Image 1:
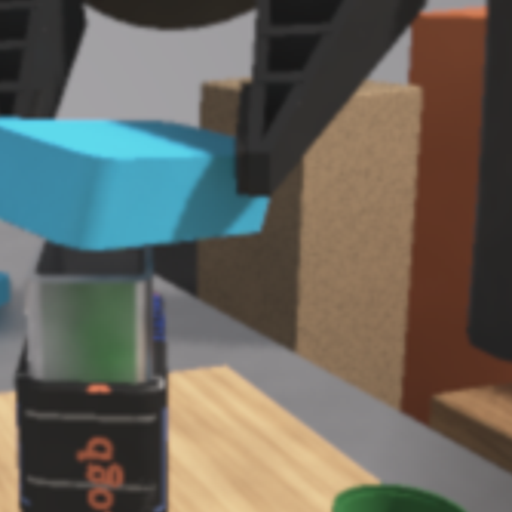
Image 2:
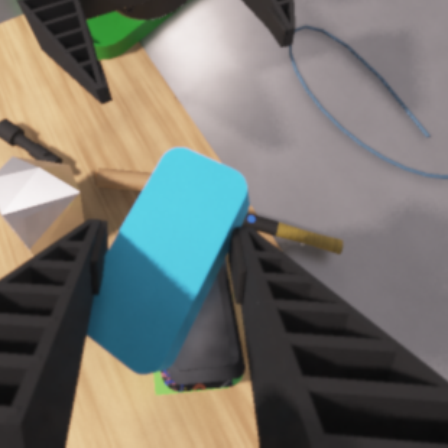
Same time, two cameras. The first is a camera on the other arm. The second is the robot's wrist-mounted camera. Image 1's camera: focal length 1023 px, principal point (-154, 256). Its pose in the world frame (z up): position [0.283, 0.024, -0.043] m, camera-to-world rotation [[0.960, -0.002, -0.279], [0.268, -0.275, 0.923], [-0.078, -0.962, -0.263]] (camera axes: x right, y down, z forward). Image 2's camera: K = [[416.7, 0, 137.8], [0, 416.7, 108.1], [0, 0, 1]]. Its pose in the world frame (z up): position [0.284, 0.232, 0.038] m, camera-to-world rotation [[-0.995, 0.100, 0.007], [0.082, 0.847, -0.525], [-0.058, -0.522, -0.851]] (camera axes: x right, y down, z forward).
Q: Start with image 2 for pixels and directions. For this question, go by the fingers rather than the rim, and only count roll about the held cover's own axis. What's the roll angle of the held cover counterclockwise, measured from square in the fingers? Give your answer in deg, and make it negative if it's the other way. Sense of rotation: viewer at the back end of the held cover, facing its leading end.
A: -28

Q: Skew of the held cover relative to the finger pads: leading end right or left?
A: right

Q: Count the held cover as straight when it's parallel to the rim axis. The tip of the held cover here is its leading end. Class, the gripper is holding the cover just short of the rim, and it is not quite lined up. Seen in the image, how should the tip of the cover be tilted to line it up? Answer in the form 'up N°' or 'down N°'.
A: down 2°

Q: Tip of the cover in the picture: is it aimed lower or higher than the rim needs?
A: higher

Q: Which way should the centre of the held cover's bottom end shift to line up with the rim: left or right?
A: right

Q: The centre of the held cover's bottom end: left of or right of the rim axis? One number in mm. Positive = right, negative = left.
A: -5.9

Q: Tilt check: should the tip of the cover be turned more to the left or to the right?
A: left

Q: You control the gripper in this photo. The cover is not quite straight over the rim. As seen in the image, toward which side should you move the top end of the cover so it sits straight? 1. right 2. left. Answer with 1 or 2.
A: 1

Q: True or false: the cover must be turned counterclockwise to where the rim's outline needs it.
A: True

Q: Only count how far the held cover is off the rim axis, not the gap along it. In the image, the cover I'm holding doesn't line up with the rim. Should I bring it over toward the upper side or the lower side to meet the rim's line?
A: lower

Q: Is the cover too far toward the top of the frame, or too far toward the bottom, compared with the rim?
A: Too far toward the top
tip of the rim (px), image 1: (94, 241)
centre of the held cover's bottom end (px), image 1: (123, 218)
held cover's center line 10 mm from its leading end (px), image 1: (136, 163)
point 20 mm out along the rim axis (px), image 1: (92, 133)
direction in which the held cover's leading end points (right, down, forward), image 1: [-0.14, 0.94, 0.30]
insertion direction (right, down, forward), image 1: [0.08, 0.96, 0.26]
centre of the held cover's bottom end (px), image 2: (173, 257)
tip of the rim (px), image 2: (194, 281)
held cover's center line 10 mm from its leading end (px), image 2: (166, 251)
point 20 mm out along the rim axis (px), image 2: (198, 268)
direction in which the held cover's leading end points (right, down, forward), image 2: [0.28, 0.47, 0.84]
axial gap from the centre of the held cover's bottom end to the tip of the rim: 5.8 mm
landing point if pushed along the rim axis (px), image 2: (173, 261)
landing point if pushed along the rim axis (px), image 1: (123, 250)
